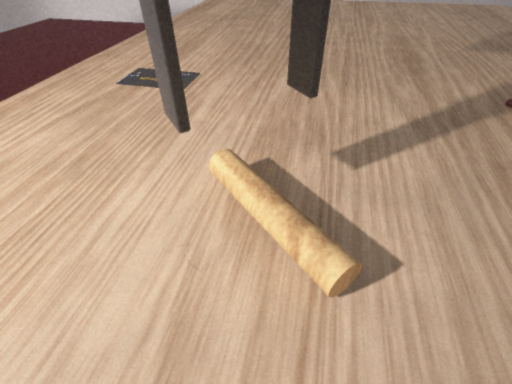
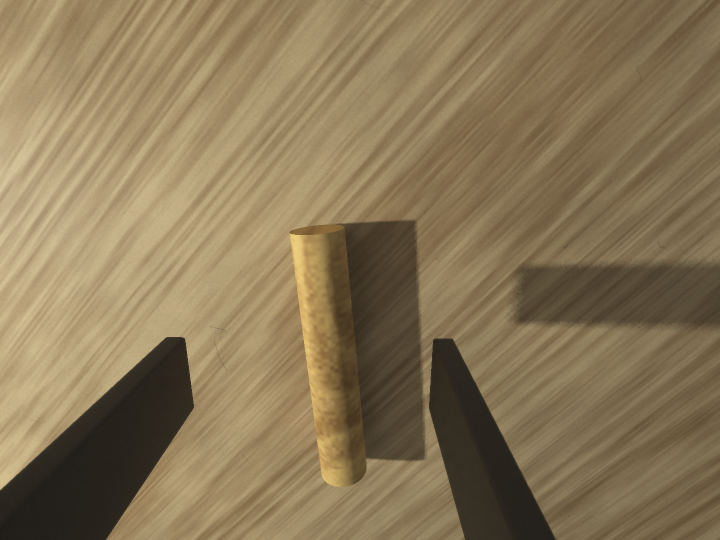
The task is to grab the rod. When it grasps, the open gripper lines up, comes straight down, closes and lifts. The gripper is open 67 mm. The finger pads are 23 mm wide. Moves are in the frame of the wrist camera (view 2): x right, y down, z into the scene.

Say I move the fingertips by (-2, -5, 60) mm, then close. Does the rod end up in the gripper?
Yes

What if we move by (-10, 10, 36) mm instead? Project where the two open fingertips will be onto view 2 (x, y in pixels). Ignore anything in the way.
(205, 372) and (385, 373)

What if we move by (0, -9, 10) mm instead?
(205, 334) and (424, 335)

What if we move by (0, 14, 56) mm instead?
(248, 370) and (406, 371)

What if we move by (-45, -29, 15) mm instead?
(72, 268) and (281, 269)
